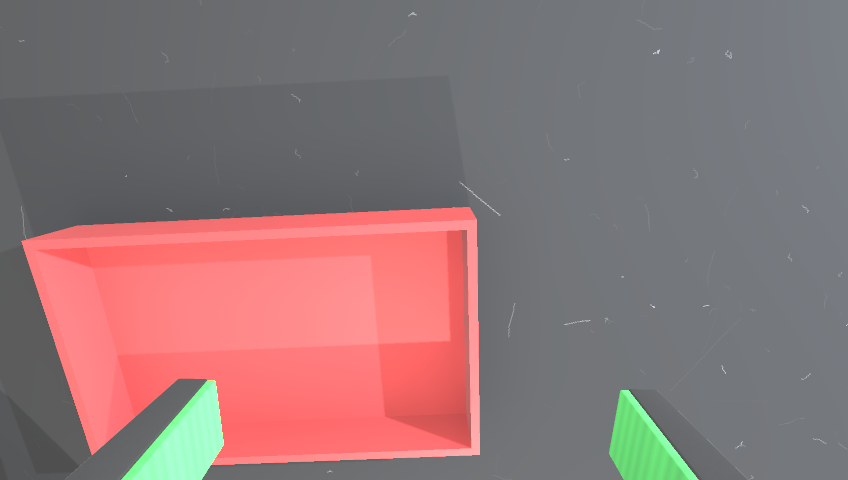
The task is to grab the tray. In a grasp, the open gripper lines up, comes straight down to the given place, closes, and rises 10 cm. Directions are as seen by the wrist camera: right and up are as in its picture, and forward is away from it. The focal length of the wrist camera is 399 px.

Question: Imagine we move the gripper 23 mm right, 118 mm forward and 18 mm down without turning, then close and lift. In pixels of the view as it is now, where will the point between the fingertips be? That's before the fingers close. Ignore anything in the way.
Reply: (468, 345)

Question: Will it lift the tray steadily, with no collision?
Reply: Yes

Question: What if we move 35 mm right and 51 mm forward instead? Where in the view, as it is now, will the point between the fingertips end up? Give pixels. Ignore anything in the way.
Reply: (529, 345)
